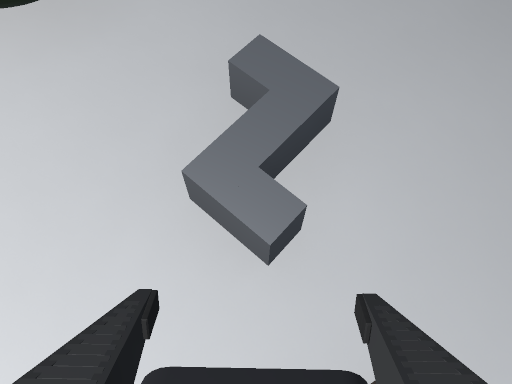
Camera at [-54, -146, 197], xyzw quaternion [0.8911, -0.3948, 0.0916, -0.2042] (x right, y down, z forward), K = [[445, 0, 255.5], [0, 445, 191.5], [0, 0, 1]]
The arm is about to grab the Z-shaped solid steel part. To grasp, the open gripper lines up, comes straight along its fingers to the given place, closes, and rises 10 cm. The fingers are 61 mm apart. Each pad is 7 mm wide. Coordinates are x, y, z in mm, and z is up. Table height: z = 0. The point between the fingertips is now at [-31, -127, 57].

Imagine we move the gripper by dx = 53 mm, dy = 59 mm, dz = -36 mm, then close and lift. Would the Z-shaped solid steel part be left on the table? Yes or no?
Yes
